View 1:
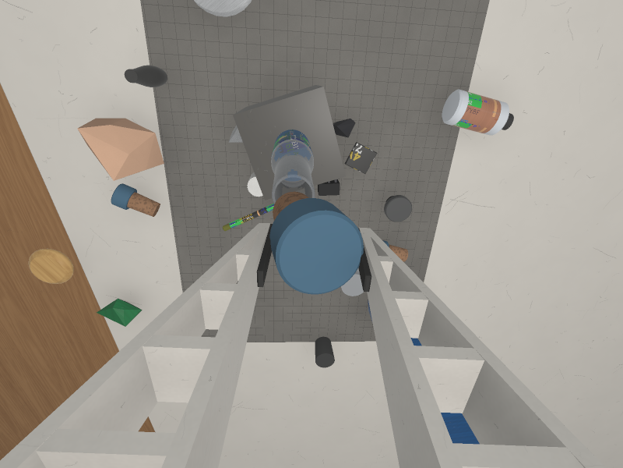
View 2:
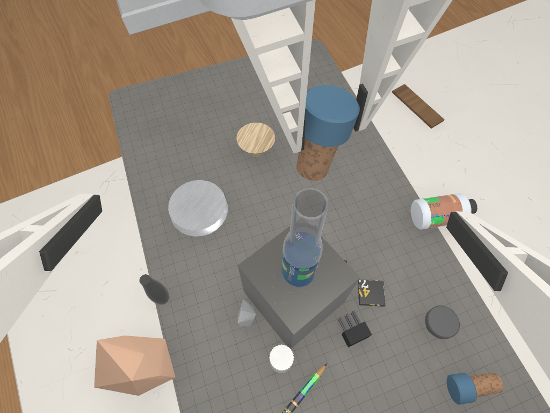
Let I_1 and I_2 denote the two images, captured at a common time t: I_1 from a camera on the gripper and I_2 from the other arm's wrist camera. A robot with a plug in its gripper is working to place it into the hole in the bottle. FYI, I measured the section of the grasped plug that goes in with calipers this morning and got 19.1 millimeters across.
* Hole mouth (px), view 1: (293, 195)
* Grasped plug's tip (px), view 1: (293, 212)
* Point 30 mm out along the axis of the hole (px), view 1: (294, 218)
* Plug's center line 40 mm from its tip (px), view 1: (316, 248)
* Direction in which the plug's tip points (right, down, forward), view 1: [-0.24, -0.32, 0.92]
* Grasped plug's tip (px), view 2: (311, 168)
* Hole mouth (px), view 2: (310, 203)
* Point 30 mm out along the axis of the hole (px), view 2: (315, 177)
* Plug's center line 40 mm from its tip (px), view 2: (329, 111)
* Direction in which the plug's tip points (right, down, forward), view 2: [-0.13, 0.60, 0.79]
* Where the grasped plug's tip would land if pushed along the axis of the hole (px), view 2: (307, 197)
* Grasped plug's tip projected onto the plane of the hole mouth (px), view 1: (292, 187)

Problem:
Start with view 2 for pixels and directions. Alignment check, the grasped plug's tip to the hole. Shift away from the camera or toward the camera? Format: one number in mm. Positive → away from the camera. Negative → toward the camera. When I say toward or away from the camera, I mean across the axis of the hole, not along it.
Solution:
-3

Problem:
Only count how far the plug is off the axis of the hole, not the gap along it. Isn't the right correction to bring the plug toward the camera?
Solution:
Yes

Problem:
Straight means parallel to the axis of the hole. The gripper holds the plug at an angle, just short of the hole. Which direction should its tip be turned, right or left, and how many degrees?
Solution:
Right, 5.3 degrees

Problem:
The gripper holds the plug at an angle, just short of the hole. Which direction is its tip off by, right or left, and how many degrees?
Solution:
Left, 5.3 degrees

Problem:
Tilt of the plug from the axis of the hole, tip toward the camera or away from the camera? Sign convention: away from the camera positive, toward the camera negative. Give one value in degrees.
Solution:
-10.0

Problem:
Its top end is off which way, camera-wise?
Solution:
Away from the camera.
